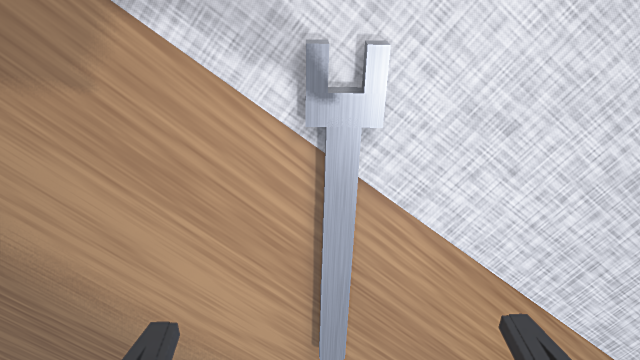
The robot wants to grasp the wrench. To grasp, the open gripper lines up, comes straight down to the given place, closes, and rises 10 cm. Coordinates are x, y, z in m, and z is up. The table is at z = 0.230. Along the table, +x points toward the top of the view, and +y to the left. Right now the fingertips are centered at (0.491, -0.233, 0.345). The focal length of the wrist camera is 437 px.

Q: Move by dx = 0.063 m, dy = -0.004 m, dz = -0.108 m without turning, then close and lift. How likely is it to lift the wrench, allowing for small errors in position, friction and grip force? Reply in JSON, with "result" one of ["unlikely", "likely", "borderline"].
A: {"result": "unlikely"}

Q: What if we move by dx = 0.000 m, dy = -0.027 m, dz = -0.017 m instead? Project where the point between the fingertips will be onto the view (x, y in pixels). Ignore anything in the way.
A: (427, 279)

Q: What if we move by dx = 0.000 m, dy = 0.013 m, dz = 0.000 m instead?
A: (292, 325)

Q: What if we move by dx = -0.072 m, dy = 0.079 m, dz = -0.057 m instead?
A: (152, 347)
